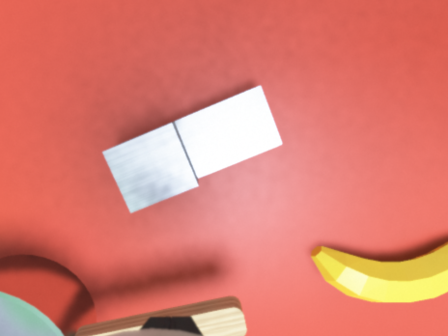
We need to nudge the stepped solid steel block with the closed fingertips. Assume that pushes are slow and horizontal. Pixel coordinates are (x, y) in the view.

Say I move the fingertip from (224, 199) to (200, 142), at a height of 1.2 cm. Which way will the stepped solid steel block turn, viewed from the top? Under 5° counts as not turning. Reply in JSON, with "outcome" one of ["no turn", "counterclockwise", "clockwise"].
{"outcome": "counterclockwise"}

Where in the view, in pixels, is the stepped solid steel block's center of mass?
(180, 152)
